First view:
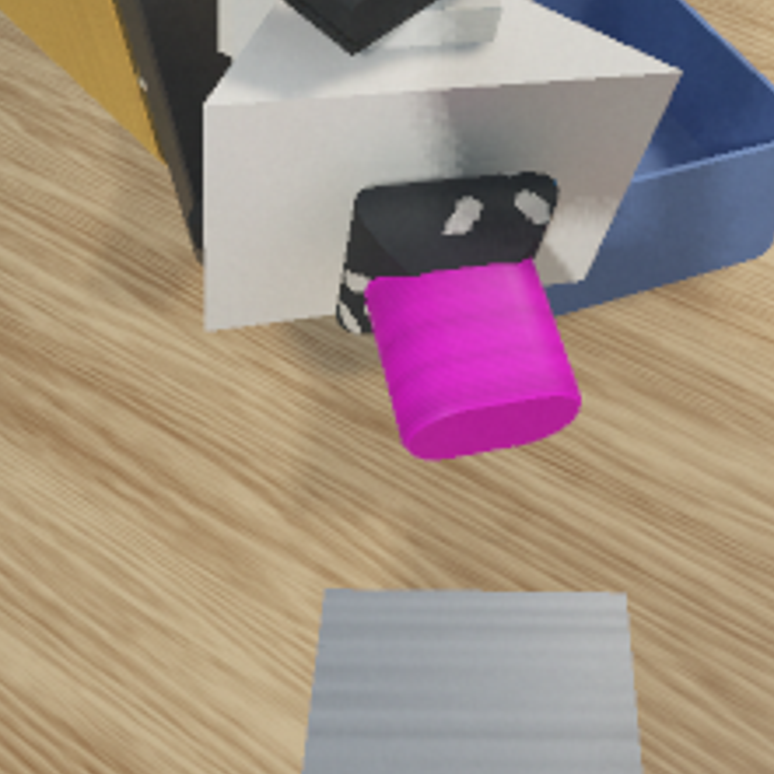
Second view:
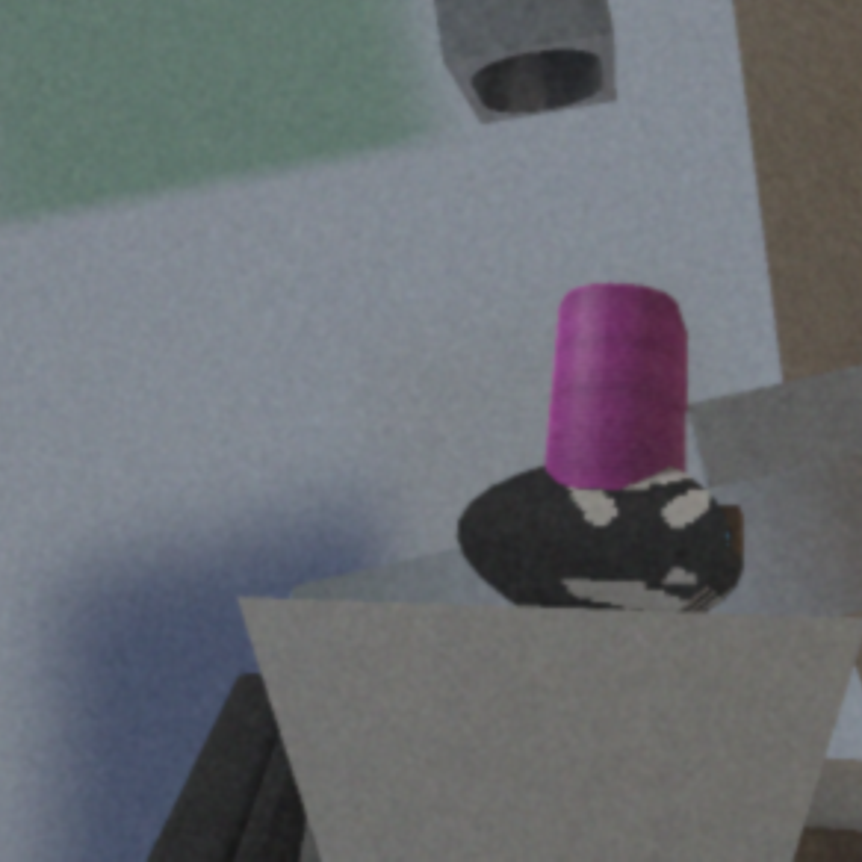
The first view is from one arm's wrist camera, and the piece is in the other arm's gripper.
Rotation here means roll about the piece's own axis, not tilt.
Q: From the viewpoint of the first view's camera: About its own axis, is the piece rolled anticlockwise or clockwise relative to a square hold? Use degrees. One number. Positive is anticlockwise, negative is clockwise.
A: -8
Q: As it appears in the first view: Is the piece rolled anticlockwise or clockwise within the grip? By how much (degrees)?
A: Clockwise, 8°
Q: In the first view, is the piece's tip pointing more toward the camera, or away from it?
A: Toward
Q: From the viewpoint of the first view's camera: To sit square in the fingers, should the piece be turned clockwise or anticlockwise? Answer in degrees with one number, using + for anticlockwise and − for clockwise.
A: +8
